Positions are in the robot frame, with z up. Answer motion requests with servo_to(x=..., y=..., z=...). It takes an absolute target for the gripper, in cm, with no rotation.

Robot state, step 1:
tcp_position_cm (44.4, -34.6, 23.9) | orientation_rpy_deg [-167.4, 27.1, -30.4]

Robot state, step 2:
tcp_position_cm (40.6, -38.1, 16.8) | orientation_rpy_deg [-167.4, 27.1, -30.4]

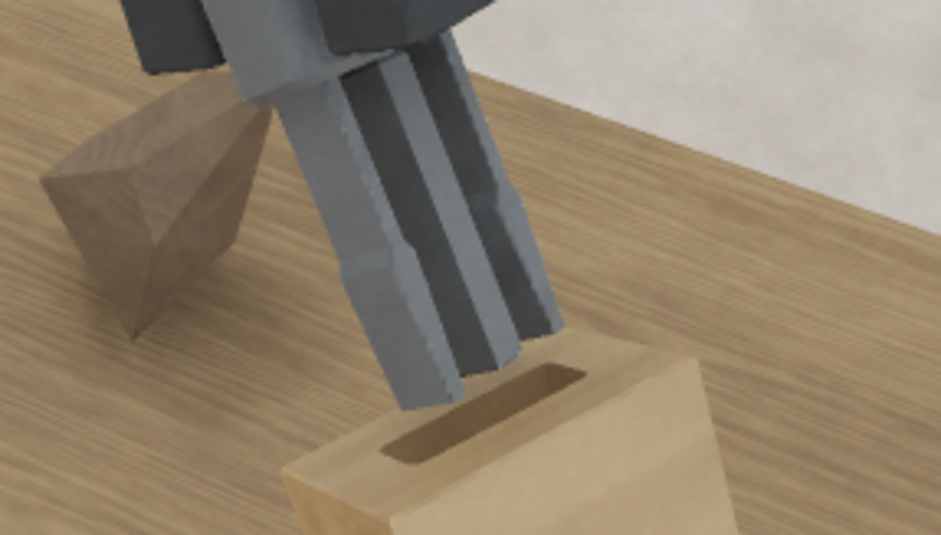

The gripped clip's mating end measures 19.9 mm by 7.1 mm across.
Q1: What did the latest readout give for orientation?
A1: [-167.4, 27.1, -30.4]
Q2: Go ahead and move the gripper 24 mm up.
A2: servo_to(x=40.6, y=-38.1, z=19.2)
